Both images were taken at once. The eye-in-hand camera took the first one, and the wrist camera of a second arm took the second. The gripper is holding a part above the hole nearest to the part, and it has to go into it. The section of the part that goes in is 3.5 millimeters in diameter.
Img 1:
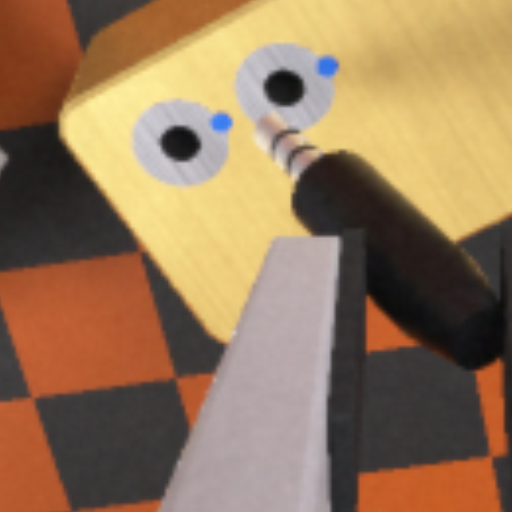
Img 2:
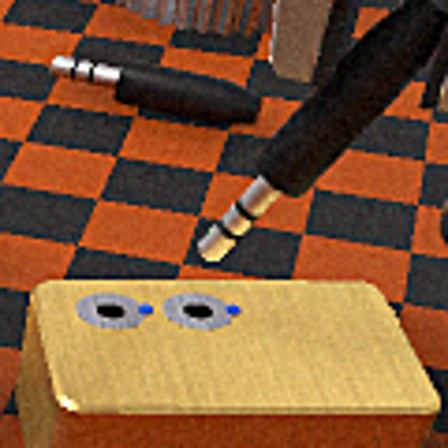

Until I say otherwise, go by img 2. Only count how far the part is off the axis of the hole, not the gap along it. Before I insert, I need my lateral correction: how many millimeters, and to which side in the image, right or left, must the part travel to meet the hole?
0.7 mm, right
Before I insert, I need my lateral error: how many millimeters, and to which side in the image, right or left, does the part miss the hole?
0.7 mm, left
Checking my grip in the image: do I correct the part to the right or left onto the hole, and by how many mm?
Right, 0.7 mm
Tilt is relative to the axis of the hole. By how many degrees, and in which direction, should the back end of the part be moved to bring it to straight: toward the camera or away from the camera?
5°, away from the camera
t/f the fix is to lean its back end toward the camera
false
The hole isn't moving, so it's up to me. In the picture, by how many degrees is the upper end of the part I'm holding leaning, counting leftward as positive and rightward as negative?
-27°
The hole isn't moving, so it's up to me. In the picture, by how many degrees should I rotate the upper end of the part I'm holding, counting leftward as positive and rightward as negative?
27°
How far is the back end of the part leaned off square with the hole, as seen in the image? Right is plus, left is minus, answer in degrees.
27°
